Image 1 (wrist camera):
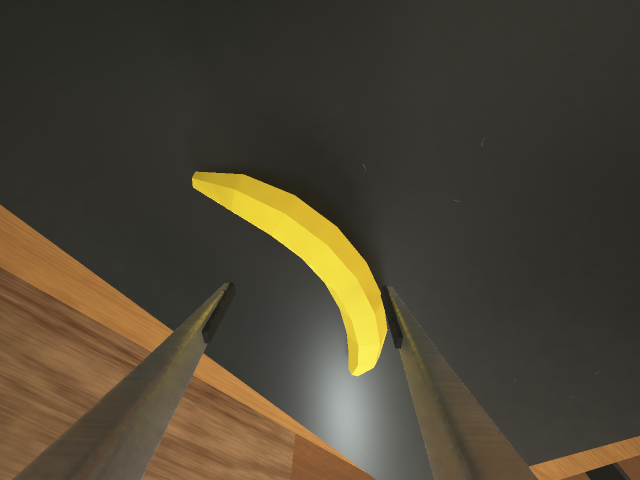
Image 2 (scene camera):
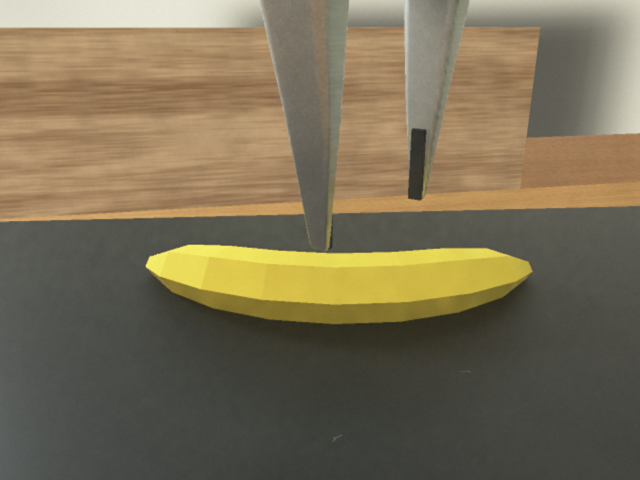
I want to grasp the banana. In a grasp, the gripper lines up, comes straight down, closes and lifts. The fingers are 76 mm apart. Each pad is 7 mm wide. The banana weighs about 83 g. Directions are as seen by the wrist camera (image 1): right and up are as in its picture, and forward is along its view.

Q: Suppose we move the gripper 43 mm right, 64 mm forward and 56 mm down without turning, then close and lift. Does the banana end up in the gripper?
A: Yes.
